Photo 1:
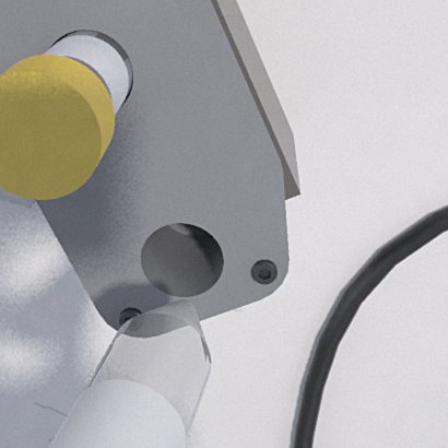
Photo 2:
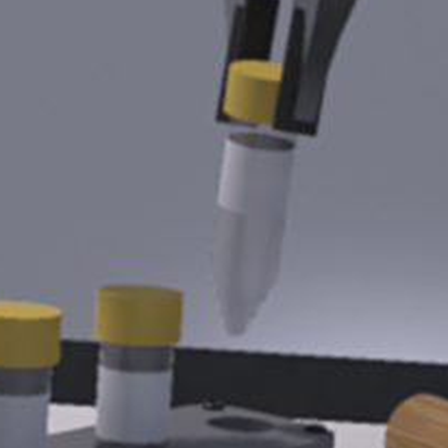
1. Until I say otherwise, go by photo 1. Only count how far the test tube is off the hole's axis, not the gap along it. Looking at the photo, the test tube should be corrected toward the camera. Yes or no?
No
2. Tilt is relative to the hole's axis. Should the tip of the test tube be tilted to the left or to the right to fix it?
The tip should be tilted to the left.
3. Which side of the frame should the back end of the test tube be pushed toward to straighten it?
Right
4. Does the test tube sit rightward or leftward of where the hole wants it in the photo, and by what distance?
Rightward, 1.9 mm
